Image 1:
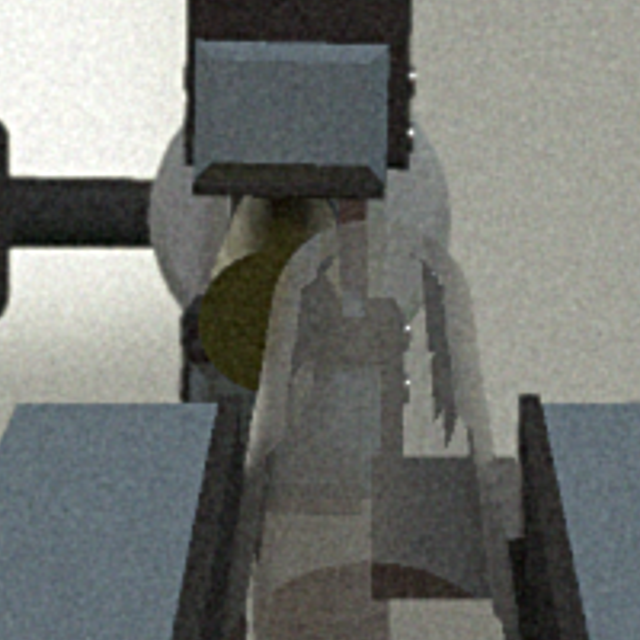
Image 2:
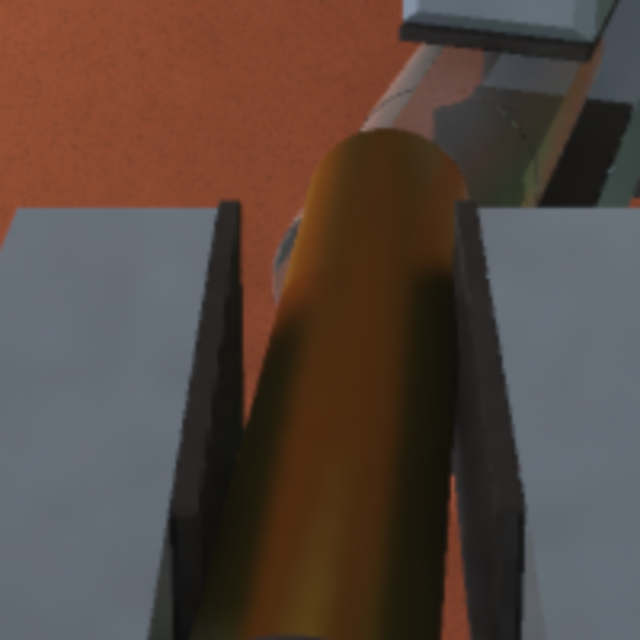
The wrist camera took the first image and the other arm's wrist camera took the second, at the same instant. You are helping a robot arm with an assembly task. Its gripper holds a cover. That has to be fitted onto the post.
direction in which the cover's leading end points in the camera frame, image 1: [-0.02, -0.34, 0.94]
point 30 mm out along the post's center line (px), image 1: (261, 392)
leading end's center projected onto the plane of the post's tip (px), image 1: (372, 311)
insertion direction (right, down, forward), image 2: [-0.08, 0.32, -0.94]
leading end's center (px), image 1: (372, 314)
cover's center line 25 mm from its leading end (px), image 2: (444, 175)
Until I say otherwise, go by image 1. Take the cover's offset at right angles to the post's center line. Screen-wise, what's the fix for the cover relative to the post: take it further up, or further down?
Take it further down on the screen.
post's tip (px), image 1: (271, 322)
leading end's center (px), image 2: (374, 293)
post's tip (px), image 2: (388, 203)
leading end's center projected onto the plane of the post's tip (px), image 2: (372, 304)
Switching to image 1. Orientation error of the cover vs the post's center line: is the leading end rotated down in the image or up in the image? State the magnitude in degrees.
10.9° up
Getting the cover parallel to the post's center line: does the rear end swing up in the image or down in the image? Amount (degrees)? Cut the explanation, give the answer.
10.9° up
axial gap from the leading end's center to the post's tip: 1.9 mm
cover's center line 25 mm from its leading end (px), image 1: (371, 431)
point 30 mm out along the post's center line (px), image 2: (408, 78)
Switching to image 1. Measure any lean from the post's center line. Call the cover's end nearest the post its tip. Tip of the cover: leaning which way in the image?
Right
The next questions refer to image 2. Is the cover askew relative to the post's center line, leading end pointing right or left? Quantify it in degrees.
10.6° left
